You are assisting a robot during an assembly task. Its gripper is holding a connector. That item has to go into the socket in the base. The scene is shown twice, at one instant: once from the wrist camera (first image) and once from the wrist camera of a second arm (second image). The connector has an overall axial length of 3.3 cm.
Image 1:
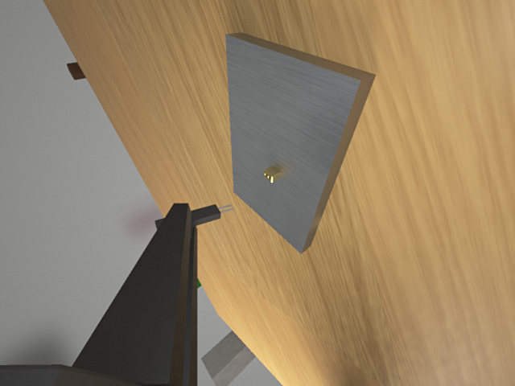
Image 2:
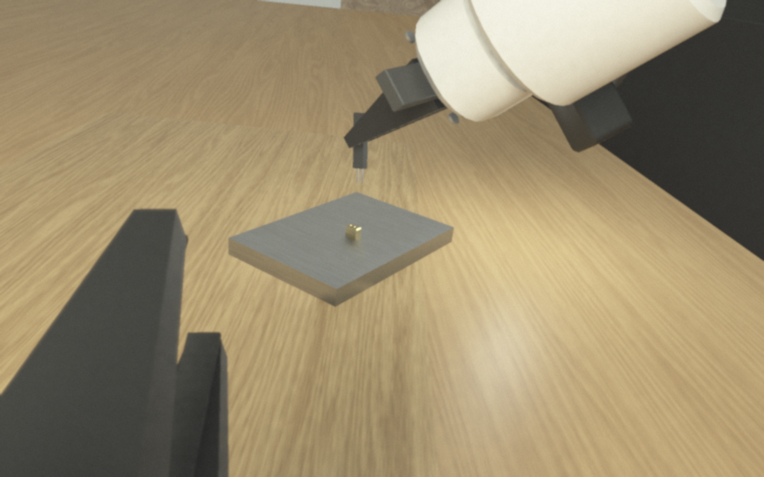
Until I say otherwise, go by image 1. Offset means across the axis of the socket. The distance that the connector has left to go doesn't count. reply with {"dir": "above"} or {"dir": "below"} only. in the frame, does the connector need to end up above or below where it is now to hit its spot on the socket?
{"dir": "above"}
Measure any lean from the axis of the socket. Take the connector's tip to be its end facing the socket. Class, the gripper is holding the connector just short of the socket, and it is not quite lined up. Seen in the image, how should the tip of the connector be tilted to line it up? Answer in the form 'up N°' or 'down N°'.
up 13°
